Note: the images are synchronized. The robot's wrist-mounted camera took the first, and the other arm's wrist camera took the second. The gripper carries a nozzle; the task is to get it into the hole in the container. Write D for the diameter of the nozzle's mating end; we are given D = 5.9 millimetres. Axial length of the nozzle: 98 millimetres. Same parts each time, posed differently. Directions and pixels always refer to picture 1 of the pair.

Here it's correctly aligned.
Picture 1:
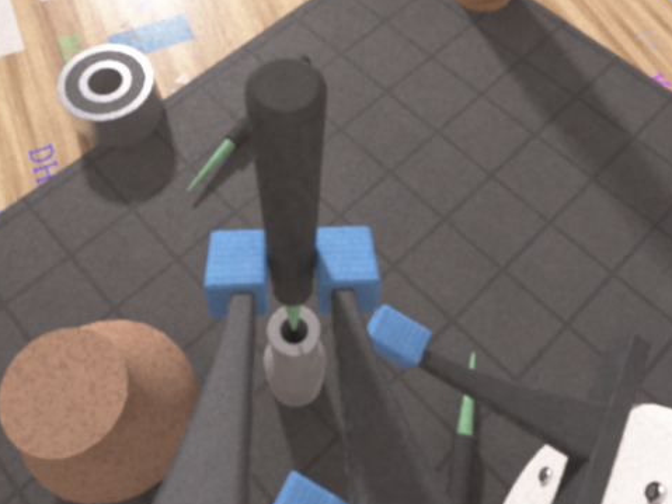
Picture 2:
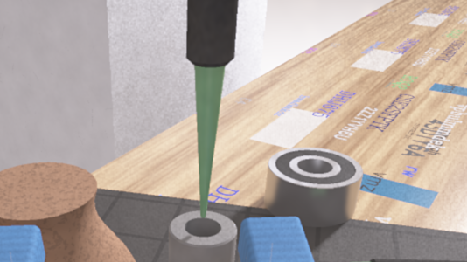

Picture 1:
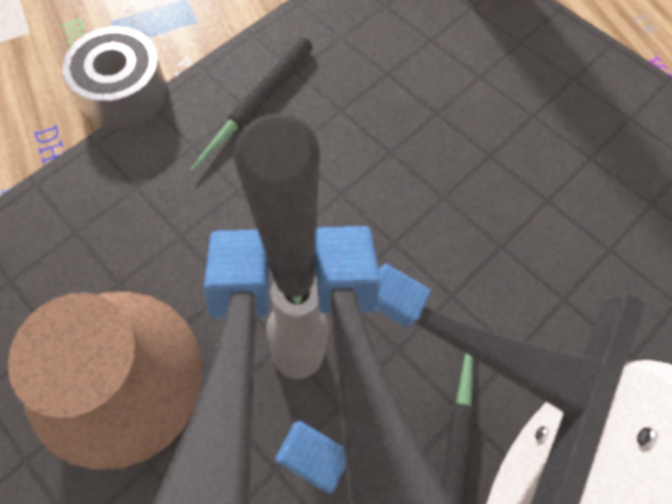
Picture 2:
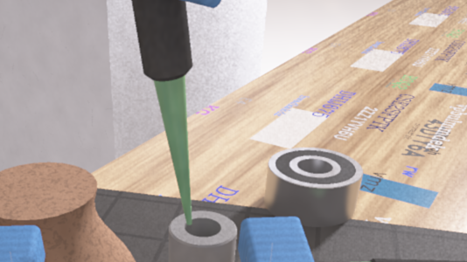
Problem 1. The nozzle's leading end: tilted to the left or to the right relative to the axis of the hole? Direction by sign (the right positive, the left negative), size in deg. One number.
1
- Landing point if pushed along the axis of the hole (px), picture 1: x=297, y=304
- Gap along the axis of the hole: 2 mm
